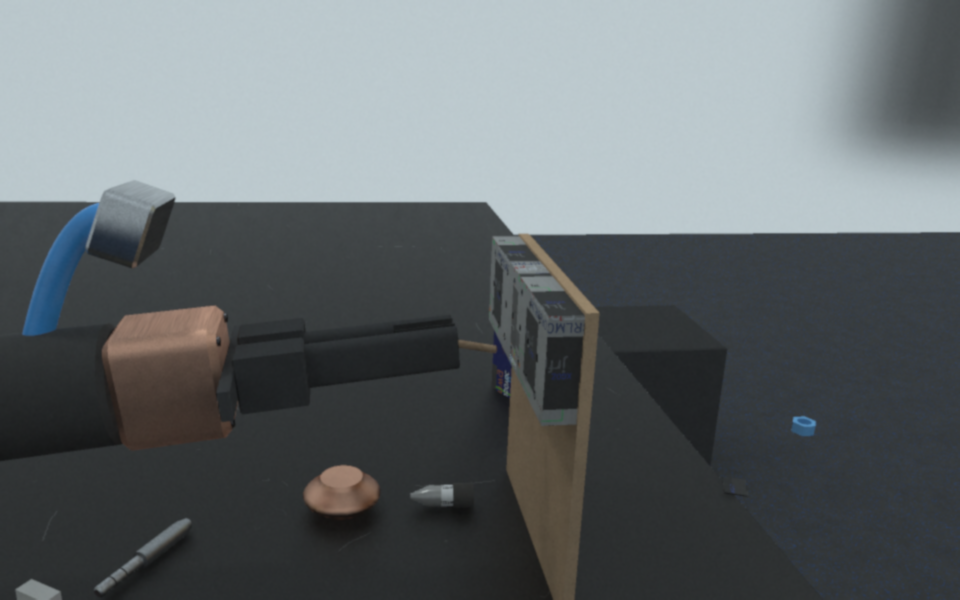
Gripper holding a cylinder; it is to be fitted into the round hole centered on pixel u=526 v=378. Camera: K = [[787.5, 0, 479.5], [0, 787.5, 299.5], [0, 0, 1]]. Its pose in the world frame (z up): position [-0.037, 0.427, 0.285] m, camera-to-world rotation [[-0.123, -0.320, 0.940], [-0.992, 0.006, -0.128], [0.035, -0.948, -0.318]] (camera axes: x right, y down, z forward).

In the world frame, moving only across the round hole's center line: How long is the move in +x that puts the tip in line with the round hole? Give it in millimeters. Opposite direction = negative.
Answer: -33.2

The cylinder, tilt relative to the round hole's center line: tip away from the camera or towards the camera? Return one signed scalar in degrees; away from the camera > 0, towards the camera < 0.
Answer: -0.3

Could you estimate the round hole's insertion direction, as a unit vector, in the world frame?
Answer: [0.03, -1.00, 0.00]

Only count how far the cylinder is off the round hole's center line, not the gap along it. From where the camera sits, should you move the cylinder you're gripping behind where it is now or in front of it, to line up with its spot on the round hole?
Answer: In front

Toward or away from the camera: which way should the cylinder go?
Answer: Toward the camera

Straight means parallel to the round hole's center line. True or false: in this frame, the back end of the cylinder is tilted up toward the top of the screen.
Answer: True

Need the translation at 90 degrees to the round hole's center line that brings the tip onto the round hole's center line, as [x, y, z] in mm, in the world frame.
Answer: [-33.2, -1.1, -2.6]

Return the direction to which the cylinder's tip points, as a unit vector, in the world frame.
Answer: [-0.04, -0.99, -0.16]
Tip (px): [496, 349]
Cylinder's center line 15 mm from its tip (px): [469, 345]
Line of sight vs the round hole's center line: 77.6°
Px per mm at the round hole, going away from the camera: 0.4
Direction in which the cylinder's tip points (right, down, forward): [0.98, 0.16, 0.14]
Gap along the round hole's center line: 9.5 mm
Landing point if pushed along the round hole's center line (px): [513, 349]
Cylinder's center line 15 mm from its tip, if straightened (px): [469, 350]
